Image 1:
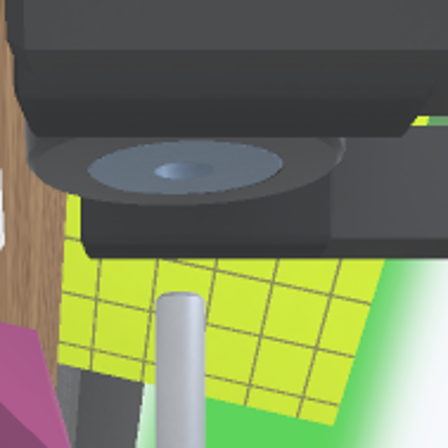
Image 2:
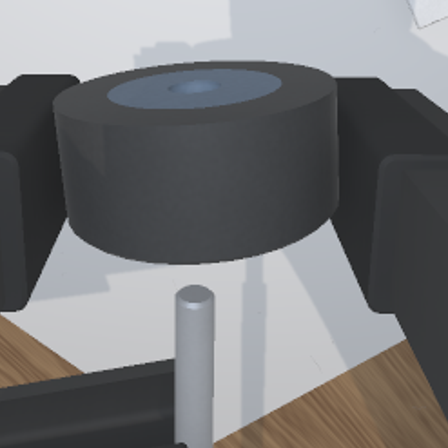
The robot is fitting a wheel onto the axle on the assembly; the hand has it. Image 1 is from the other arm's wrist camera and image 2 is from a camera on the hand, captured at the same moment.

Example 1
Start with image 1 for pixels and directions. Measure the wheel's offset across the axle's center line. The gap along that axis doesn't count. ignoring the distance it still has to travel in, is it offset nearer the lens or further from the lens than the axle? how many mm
further from the lens, 1.1 mm
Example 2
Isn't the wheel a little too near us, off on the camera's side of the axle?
No
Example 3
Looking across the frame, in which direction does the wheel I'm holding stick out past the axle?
To the right.
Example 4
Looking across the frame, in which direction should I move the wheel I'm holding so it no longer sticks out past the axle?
To the left.
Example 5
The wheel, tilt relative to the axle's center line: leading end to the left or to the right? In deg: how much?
right, 2°
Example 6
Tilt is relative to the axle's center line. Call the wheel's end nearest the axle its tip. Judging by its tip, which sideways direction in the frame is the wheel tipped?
Right
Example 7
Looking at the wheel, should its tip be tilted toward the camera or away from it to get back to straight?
toward
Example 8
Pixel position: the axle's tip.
(180, 295)
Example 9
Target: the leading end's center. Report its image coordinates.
(185, 170)
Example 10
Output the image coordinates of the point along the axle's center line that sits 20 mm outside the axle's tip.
(180, 127)
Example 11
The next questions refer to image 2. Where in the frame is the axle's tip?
(194, 293)
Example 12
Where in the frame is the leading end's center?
(203, 201)
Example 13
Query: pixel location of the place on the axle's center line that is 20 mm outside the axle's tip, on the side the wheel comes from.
(195, 169)
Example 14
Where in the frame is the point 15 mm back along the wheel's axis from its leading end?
(195, 100)
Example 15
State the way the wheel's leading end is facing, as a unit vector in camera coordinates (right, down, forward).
[0.07, 0.97, 0.23]
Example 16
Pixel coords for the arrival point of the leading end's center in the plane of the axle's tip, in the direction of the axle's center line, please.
(202, 296)
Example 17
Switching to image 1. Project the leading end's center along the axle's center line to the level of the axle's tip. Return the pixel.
(185, 297)
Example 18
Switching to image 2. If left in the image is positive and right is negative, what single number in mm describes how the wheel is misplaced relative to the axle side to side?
-1.1 mm
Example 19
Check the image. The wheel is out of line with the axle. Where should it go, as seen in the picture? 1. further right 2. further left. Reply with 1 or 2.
2
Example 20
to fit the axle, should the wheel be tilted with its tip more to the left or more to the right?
left
